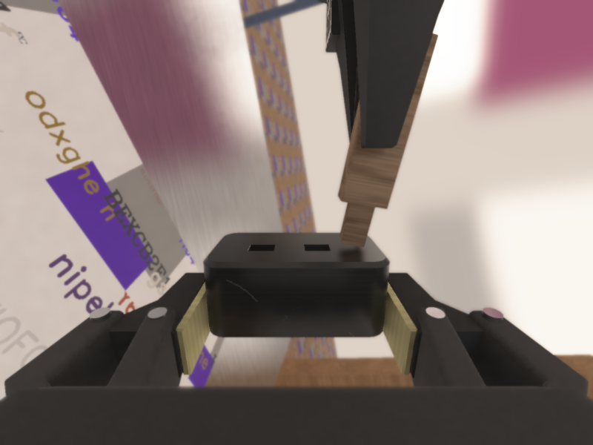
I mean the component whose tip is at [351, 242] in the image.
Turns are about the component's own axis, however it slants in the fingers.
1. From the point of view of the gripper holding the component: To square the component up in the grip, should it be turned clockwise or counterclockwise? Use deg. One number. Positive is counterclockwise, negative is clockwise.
0
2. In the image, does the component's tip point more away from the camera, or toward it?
Away
